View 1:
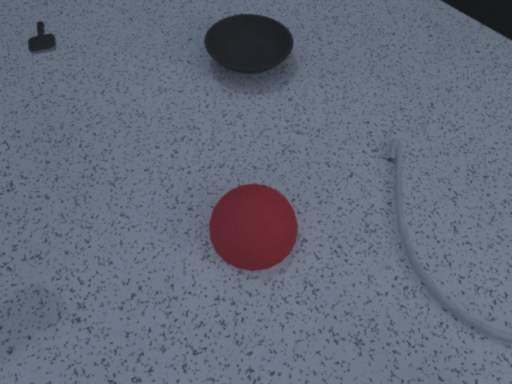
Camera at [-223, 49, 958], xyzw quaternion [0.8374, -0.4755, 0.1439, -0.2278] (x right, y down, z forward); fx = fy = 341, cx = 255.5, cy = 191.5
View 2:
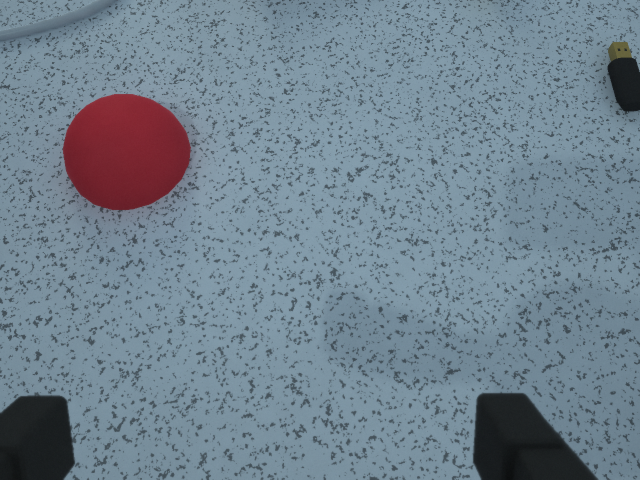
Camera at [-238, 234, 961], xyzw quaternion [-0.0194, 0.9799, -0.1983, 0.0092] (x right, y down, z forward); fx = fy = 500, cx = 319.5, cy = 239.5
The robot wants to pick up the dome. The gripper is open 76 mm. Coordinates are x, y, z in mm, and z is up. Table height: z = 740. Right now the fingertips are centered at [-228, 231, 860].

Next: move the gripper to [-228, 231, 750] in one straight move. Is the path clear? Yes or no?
Yes

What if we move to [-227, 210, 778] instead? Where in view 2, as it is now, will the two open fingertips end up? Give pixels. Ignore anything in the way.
[189, 377] and [403, 376]
